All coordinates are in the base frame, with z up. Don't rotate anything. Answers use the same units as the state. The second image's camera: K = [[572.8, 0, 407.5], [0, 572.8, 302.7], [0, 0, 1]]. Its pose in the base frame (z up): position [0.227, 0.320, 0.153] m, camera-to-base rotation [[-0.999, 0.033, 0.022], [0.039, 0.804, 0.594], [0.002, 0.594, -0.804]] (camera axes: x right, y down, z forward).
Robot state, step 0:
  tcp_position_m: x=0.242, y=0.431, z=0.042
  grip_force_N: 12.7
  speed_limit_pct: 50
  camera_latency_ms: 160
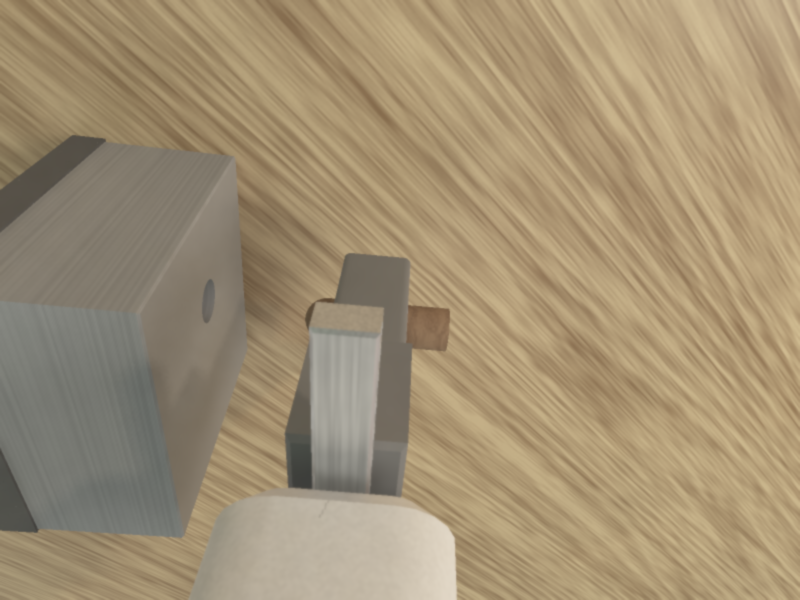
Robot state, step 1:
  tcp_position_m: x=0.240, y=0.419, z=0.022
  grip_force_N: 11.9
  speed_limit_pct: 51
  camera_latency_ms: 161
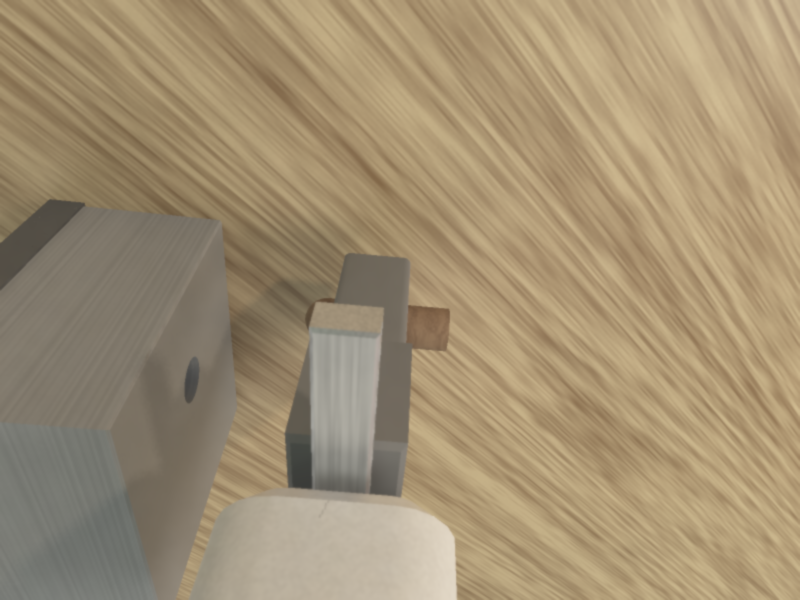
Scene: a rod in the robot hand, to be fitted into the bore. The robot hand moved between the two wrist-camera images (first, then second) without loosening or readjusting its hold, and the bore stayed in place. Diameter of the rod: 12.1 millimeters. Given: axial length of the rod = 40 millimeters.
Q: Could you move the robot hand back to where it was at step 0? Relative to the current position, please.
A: x=0.002, y=0.012, z=0.020

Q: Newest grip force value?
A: 11.9 N
